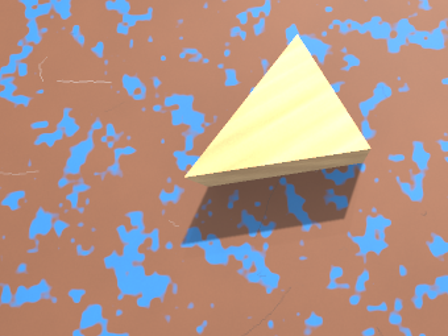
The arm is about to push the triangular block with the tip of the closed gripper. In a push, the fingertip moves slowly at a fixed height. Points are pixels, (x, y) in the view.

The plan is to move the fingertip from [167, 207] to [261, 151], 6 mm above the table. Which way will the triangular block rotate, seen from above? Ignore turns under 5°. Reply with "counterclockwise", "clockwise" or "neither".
neither
